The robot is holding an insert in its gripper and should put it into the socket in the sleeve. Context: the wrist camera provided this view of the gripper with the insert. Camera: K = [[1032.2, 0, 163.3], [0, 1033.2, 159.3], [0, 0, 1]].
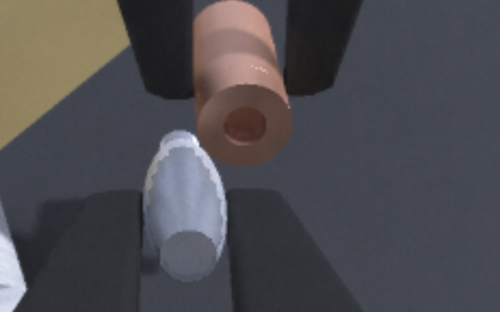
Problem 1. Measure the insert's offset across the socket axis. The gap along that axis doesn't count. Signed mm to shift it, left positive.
-11.0 mm
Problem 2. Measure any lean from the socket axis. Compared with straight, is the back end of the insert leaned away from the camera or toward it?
Toward the camera
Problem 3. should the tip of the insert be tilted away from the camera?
no
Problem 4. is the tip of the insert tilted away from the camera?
yes
